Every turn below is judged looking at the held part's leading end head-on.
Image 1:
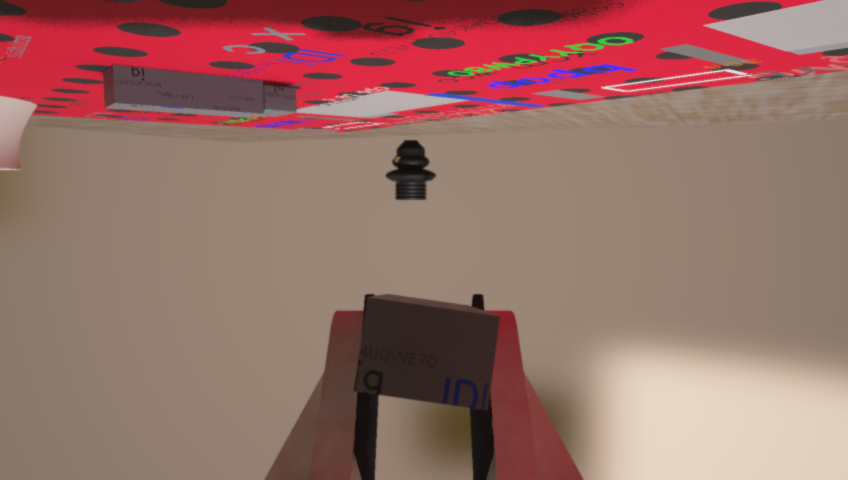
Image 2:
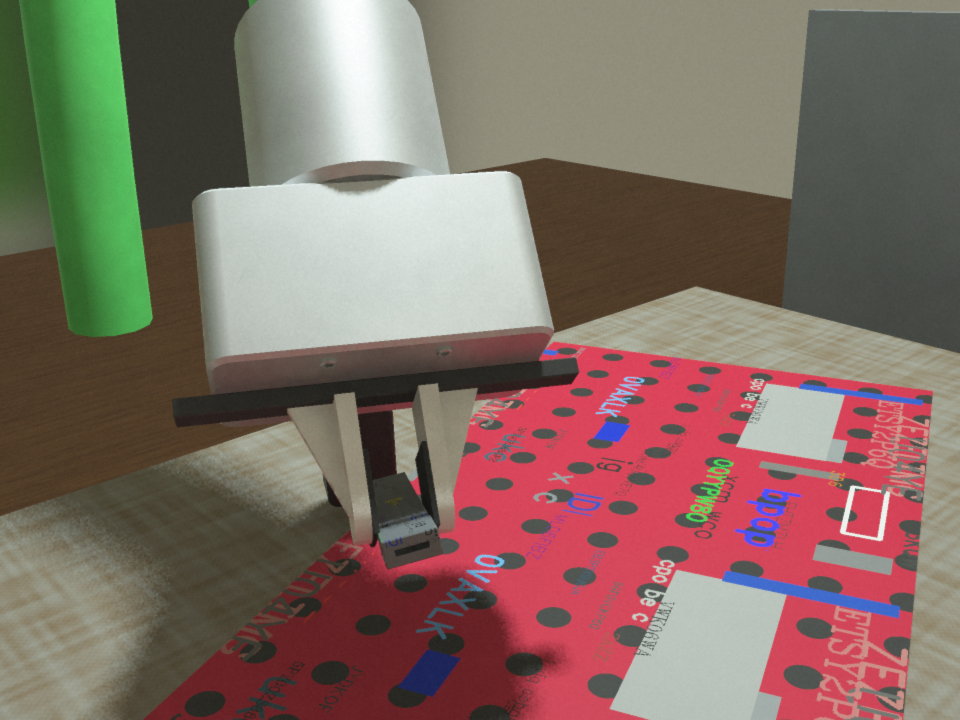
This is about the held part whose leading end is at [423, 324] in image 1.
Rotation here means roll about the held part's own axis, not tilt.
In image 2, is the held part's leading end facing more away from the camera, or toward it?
toward

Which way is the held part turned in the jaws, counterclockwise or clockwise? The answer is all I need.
counterclockwise
